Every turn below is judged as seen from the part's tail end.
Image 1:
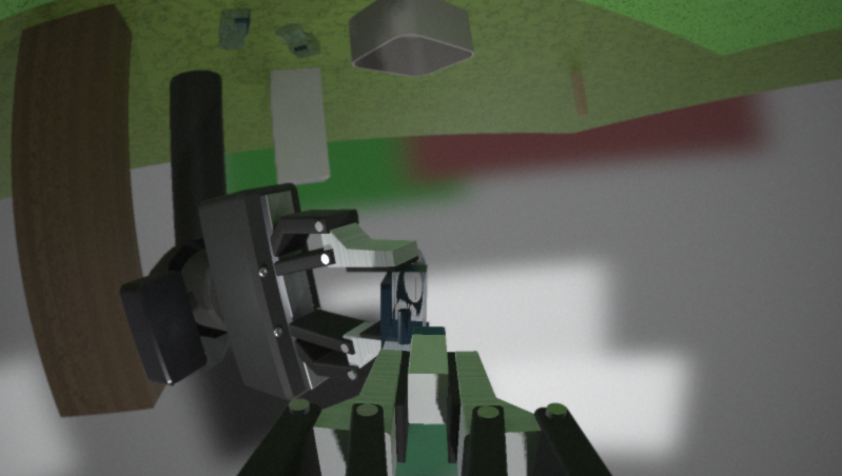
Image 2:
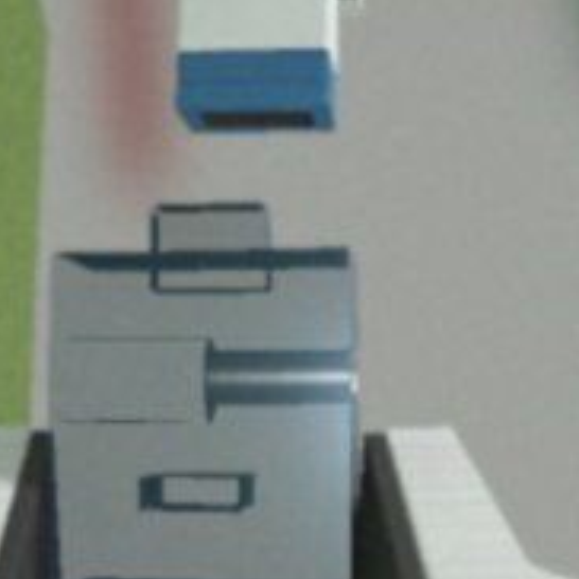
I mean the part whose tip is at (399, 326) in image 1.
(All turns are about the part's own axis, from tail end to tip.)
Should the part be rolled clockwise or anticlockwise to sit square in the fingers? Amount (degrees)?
clockwise, 10°
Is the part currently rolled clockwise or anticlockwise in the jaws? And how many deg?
anticlockwise, 10°
